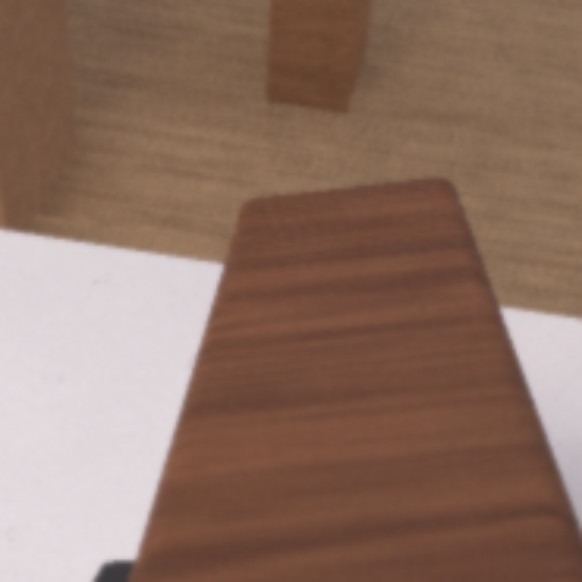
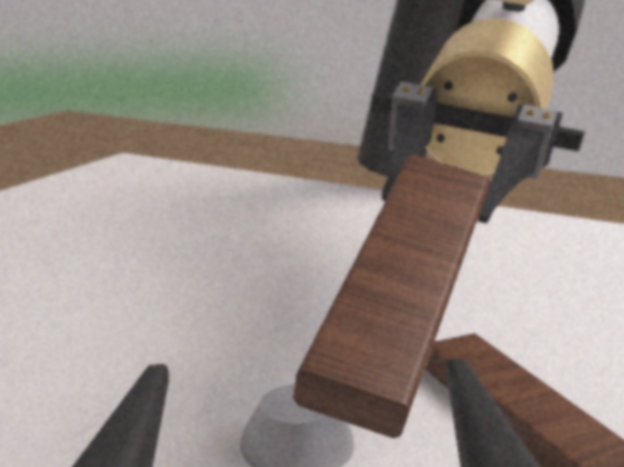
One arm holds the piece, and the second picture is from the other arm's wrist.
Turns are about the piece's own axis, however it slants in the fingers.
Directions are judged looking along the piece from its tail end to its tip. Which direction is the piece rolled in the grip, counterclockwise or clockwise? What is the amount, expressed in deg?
6° counterclockwise

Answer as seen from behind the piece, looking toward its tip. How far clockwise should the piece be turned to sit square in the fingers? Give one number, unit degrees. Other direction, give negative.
6

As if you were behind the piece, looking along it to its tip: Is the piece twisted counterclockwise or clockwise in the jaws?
counterclockwise

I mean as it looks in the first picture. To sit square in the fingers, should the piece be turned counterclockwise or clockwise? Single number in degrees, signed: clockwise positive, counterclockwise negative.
6
